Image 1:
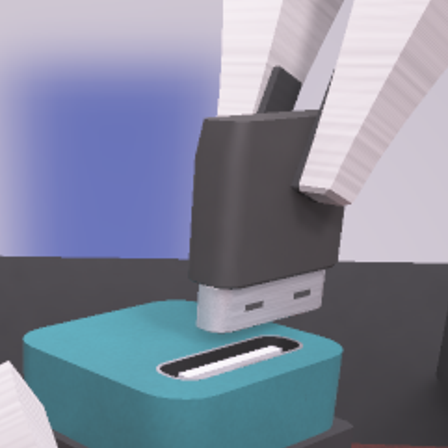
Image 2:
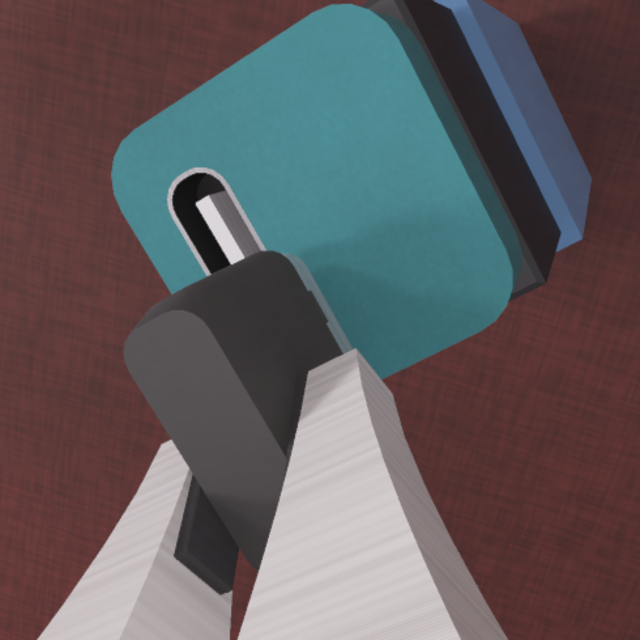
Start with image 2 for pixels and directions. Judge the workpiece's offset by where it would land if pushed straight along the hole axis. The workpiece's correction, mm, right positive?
-12.3 mm
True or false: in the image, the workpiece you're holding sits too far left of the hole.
False
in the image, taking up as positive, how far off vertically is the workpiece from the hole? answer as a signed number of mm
-9.4 mm
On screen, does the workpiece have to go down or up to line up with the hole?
Up
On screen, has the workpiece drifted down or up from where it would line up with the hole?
Down
